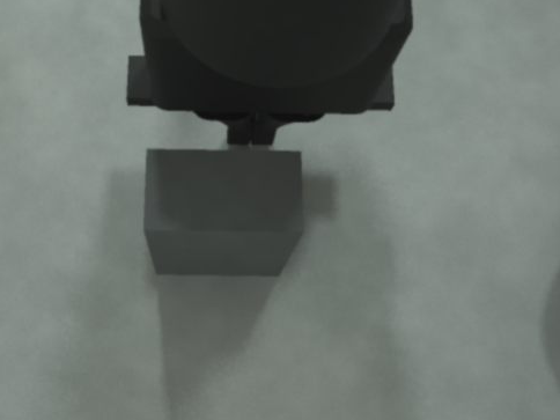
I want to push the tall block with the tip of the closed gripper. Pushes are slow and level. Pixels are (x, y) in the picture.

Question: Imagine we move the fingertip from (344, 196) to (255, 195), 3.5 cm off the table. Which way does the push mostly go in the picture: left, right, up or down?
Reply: left

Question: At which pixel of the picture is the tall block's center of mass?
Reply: (220, 219)

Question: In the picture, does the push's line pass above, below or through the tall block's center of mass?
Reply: Above it

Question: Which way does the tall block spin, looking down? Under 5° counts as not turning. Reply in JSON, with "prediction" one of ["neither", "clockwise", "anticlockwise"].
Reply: {"prediction": "anticlockwise"}
